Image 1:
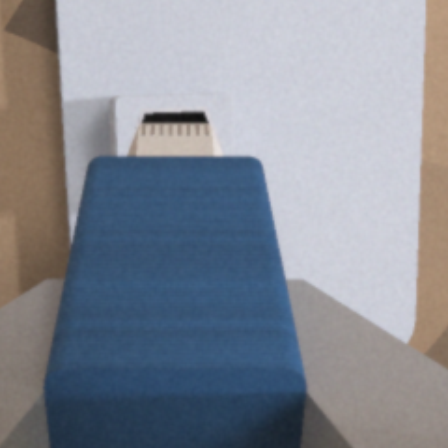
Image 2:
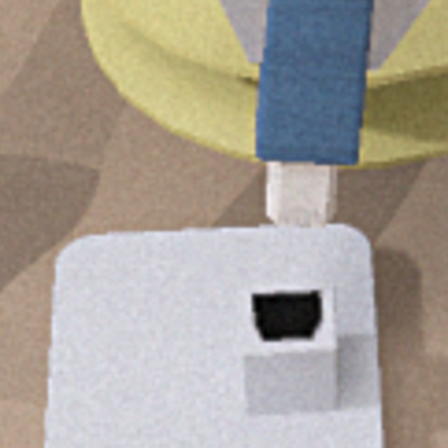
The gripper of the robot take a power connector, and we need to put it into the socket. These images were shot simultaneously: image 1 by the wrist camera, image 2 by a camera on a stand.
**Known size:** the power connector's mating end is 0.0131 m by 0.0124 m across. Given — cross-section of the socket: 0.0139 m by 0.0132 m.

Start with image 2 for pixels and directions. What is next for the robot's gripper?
Swing the power connector's tail end 7 deg left and 20 deg to the near side, pivoting on its tip. Shift the power connector 3.3 mm left. Then guide it straight in.
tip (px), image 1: (175, 168)
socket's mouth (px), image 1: (175, 153)
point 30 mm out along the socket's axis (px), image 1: (201, 166)
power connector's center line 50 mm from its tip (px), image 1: (175, 421)
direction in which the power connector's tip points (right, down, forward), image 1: [0.00, -0.55, 0.84]
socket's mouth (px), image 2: (287, 316)
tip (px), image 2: (299, 214)
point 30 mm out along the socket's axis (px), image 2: (282, 209)
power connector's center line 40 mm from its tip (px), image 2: (317, 24)
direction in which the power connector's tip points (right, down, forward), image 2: [-0.10, 0.96, 0.25]
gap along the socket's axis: 28.4 mm
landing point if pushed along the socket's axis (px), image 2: (303, 314)
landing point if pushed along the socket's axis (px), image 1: (155, 155)

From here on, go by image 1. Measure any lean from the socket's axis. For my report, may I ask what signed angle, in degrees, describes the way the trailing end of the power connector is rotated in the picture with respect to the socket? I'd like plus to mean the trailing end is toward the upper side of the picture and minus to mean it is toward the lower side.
-20°

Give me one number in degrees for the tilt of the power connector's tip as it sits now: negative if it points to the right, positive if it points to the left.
-6°
